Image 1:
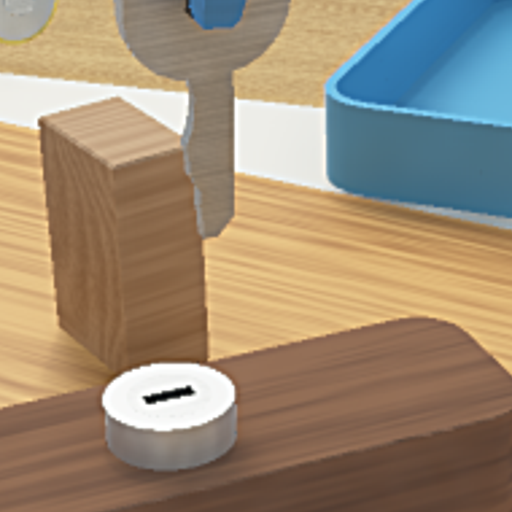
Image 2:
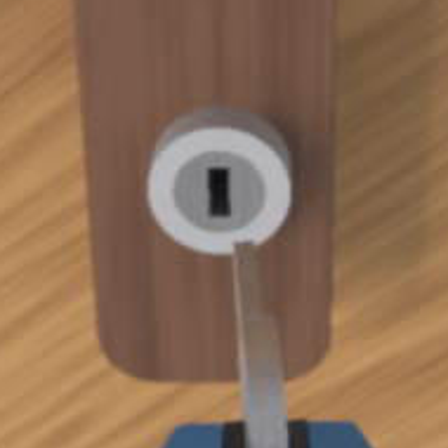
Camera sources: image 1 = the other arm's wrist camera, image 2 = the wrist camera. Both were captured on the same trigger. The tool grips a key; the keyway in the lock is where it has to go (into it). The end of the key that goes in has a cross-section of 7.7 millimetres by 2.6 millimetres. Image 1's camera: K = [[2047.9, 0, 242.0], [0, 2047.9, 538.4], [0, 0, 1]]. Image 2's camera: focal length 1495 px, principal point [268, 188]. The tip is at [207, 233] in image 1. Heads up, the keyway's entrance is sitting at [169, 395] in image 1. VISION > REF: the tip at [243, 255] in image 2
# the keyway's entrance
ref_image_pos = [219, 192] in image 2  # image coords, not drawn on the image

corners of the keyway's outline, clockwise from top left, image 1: [140, 396], [190, 385], [197, 394], [147, 405]
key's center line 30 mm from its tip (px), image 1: [204, 48]
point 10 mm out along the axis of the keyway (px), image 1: [165, 340]
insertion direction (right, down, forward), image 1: [0.04, 0.83, 0.56]
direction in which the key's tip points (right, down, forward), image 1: [0.00, 0.78, 0.63]
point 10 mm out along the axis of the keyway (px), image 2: [215, 225]
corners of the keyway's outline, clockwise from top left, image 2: [207, 166], [229, 166], [230, 217], [208, 217]
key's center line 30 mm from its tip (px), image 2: [258, 394]
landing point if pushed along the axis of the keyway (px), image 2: [250, 153]
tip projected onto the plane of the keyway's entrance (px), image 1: [216, 400]
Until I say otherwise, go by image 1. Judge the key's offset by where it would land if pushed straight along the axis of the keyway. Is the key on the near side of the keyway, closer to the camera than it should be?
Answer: Yes
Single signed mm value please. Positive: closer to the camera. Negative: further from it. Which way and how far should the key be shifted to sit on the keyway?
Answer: -2.4
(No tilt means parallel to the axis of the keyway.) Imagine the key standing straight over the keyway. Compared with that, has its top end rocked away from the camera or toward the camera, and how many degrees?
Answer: Toward the camera, 5 degrees.
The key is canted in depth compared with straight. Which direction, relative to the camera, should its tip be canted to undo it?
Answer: Toward the camera
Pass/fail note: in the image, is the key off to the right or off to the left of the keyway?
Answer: Off to the right
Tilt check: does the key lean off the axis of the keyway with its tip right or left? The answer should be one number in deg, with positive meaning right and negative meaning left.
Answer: -2
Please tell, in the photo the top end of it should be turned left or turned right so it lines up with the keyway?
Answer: left
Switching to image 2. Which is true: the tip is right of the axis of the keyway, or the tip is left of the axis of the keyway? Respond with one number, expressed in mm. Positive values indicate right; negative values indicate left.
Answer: +4.0
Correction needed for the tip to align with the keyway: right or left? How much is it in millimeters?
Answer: left, 4.0 mm
